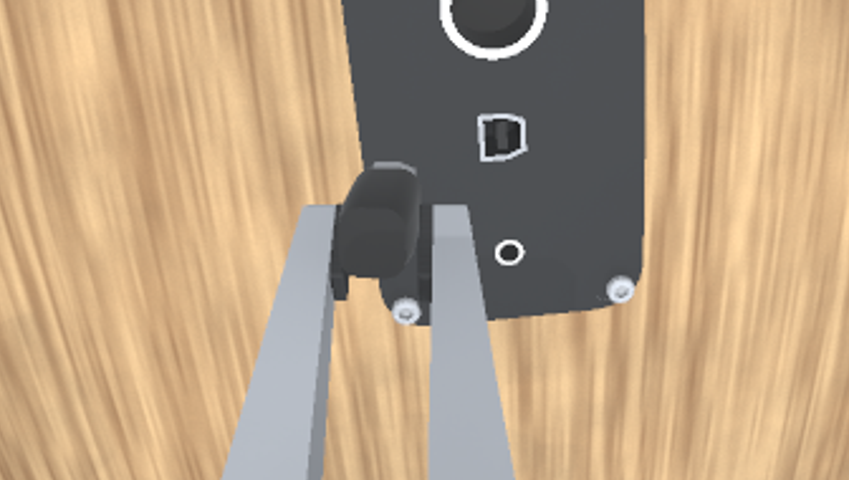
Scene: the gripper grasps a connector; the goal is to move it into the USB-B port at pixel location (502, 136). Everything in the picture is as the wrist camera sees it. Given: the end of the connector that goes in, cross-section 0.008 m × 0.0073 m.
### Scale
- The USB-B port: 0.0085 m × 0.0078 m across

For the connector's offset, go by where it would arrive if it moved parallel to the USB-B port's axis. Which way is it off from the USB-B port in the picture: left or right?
Left

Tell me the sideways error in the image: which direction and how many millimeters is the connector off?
Left, 22.2 mm

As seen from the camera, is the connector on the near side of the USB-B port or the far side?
near

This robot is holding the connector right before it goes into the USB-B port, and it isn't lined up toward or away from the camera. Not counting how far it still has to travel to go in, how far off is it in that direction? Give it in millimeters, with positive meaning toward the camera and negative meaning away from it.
+6.5 mm

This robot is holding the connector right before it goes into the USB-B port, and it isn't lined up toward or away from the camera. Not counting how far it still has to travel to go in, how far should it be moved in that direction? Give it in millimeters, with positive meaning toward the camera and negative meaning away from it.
-6.5 mm

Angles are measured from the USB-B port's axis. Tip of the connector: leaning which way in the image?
Right

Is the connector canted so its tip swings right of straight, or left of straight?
Right

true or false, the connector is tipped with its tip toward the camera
false

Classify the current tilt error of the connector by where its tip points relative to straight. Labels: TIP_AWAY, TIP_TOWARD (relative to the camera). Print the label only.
TIP_AWAY

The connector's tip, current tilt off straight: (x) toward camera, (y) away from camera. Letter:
y
